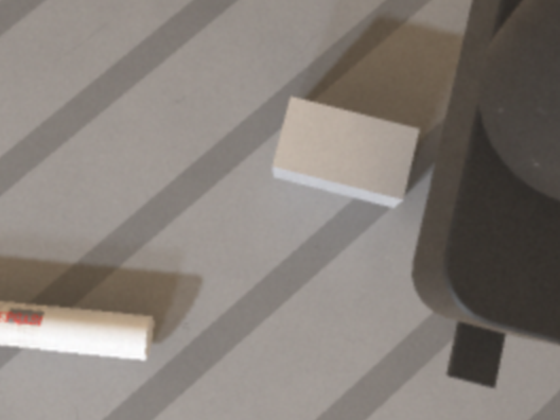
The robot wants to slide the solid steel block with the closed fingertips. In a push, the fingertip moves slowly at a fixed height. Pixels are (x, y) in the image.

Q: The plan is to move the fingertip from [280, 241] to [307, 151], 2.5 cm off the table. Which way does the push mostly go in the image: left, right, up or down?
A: up

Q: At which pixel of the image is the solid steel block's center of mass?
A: [343, 153]

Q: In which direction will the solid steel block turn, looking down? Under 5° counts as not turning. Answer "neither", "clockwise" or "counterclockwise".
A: clockwise
